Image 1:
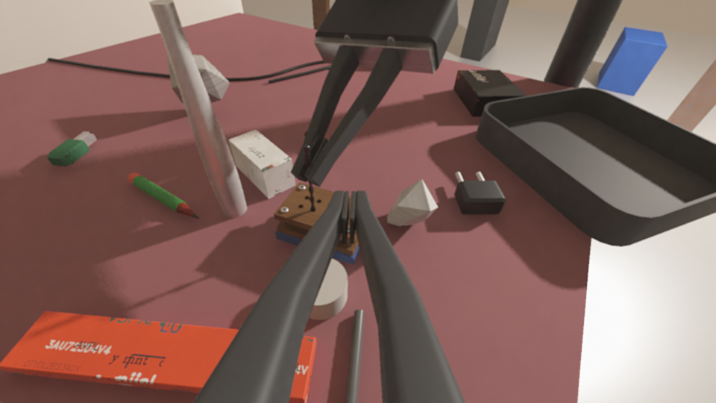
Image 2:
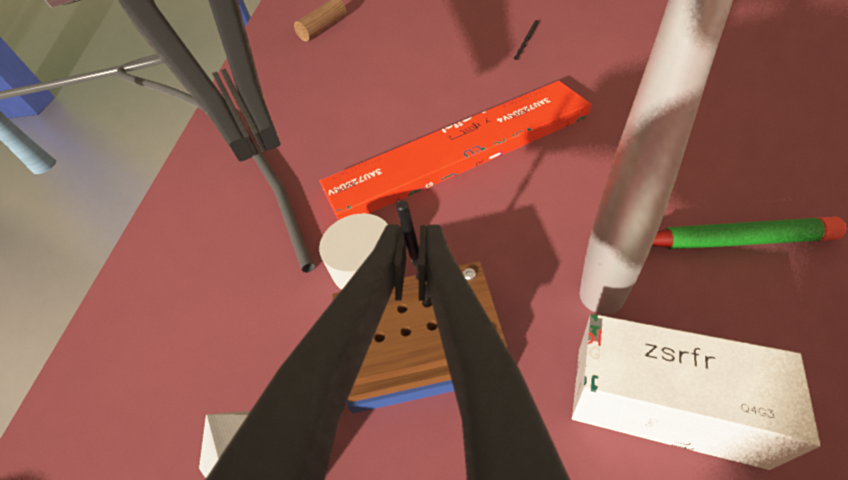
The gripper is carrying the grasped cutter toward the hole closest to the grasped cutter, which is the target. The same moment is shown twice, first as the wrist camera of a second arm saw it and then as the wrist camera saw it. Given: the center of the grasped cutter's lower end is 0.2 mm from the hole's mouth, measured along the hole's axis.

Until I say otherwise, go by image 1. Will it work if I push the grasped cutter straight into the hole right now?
Yes. It's lined up and straight, so slide it straight in.
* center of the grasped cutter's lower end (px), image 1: [312, 209]
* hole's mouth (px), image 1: [312, 210]
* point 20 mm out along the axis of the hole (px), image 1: [310, 188]
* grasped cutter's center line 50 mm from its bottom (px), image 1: [306, 150]
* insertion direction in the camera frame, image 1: [-0.03, 0.72, 0.69]
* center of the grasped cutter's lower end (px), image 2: [427, 302]
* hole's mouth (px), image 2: [427, 302]
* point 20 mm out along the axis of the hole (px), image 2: [419, 272]
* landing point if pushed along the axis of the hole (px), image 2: [427, 303]
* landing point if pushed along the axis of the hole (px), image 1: [312, 210]
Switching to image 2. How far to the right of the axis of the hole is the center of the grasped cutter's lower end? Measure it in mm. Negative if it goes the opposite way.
0.0
